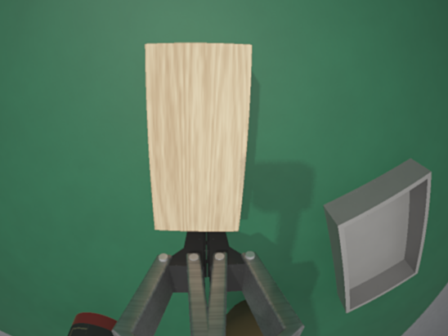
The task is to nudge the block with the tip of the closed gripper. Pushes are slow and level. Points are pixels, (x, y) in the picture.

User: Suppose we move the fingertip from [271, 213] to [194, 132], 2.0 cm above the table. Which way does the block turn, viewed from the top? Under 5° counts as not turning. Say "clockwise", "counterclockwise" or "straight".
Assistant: clockwise
